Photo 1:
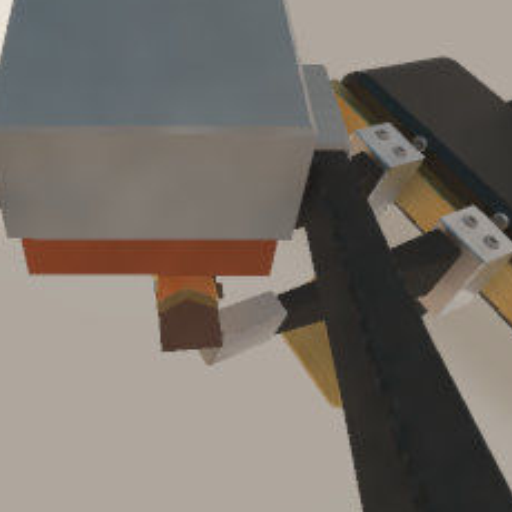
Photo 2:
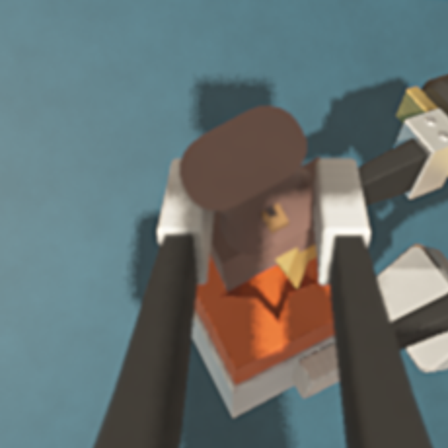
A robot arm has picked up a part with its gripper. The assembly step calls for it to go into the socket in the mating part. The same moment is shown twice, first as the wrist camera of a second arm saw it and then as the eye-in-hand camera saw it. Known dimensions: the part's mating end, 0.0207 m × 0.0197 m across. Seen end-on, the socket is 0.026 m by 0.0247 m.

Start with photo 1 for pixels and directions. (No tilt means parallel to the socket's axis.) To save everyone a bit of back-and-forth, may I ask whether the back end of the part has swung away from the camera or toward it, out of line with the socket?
Away

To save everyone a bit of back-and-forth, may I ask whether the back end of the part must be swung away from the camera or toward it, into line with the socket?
Toward

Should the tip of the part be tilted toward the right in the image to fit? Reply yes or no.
yes

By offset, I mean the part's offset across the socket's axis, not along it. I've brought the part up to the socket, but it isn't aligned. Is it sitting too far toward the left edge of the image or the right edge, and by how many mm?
The right edge, 7 mm

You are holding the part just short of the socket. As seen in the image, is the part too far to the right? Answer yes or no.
Yes

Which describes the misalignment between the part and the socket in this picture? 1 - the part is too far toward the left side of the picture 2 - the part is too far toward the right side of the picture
2
